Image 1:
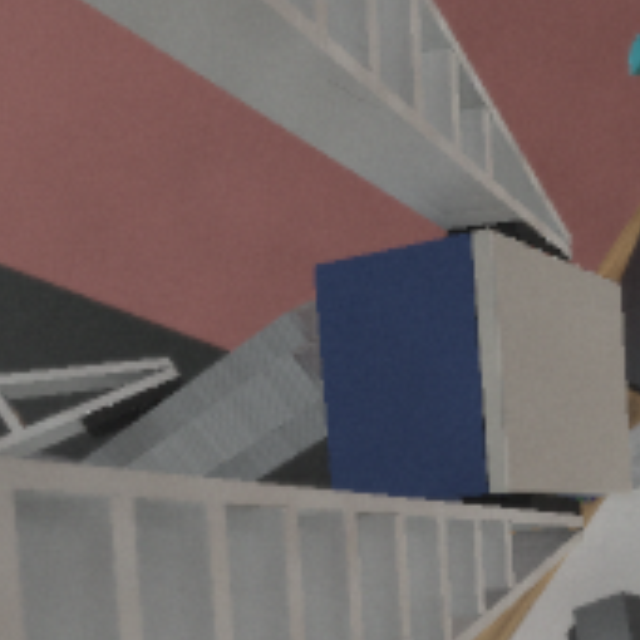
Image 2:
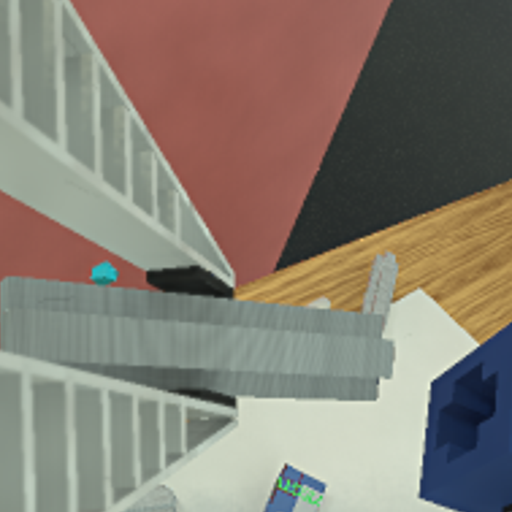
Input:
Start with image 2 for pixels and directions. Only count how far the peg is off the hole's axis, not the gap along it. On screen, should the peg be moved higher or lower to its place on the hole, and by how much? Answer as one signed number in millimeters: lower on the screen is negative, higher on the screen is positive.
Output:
-3 mm

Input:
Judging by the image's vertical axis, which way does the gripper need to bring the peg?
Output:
Down

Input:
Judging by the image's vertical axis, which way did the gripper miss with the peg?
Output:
Up

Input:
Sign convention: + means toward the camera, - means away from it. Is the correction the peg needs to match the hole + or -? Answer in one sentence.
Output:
The correction is +.

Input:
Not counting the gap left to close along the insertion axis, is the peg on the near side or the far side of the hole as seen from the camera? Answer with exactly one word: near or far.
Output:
far

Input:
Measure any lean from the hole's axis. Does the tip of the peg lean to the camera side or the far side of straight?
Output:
It leans to the far side, by 12°.

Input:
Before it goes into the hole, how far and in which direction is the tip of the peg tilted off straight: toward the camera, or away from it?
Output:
12° away from the camera

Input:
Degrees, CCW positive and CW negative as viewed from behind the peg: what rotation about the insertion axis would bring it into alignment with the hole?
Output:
28°

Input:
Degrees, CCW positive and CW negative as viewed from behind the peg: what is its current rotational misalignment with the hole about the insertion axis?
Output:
-28°

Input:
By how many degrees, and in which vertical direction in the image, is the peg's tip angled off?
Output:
16° up

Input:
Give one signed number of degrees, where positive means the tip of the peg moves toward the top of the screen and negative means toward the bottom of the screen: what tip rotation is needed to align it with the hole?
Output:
-16

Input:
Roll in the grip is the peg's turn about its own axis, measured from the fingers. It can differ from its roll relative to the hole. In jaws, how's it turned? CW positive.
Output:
+11°
